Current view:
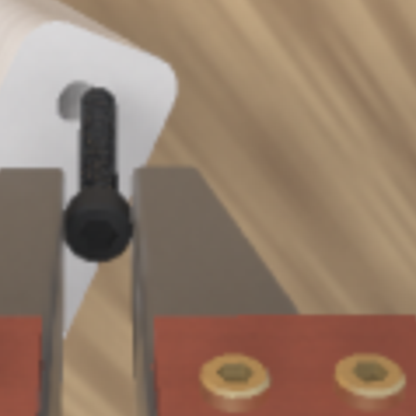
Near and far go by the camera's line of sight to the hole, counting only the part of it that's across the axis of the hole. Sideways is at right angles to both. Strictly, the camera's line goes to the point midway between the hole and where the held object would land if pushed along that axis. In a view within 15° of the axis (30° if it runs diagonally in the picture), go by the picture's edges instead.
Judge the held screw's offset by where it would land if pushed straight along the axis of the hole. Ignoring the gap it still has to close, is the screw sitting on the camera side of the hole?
No
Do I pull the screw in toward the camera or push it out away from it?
Pull it in toward the camera, 1 mm.
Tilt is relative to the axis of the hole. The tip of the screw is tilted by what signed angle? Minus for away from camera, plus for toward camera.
-24°
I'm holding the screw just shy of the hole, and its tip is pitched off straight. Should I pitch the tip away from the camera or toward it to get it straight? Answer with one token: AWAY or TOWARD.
TOWARD
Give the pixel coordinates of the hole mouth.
(76, 101)
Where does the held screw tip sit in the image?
(98, 102)
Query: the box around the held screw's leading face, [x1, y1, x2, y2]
[80, 86, 115, 118]
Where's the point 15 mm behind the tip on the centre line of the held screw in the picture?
(98, 165)
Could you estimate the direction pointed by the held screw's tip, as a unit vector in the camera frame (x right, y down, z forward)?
[-0.03, -0.34, 0.94]
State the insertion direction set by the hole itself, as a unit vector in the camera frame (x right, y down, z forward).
[-0.55, -0.28, 0.79]
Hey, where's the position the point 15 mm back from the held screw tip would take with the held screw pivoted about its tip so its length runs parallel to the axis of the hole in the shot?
(175, 153)
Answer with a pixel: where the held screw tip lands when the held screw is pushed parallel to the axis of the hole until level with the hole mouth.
(90, 97)
